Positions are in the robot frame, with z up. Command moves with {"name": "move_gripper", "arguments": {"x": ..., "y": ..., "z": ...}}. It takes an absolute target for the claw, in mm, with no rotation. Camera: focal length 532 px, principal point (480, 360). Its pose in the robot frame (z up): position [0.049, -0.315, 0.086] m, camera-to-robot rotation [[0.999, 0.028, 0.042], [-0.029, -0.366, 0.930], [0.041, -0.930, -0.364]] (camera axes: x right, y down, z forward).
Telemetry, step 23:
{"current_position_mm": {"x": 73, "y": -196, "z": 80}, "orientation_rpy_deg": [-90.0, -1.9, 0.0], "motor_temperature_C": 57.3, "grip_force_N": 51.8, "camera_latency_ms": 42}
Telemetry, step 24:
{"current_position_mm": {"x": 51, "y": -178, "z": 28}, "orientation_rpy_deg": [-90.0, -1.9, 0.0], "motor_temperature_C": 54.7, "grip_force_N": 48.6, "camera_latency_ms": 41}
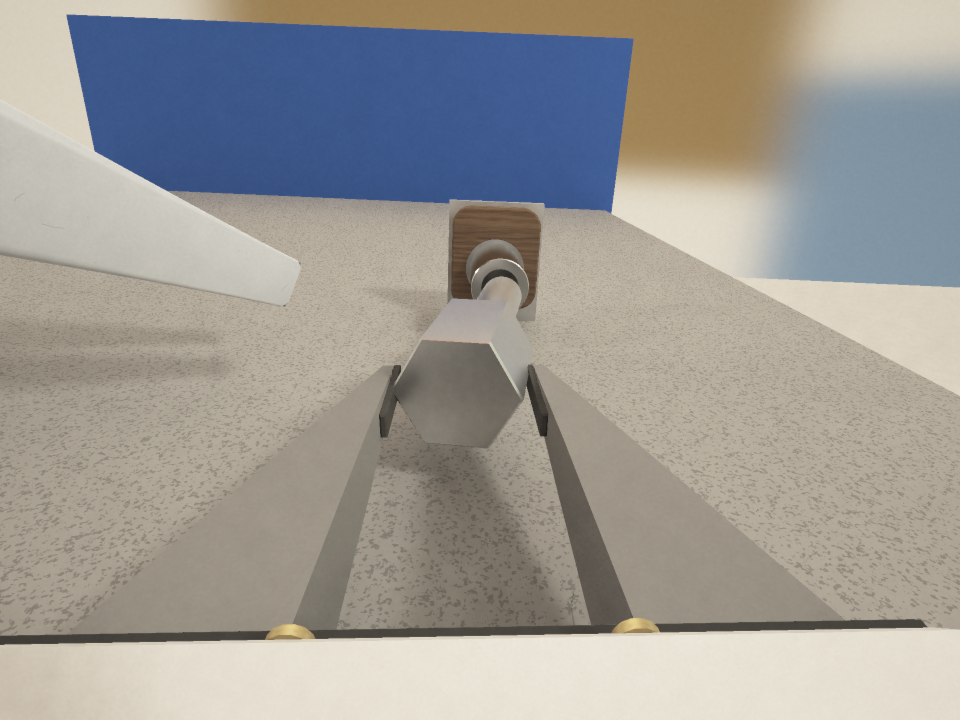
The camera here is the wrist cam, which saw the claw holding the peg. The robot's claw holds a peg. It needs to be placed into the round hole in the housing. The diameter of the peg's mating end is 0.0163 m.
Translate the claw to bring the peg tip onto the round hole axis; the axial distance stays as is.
{"name": "move_gripper", "arguments": {"x": 51, "y": -178, "z": 28}}
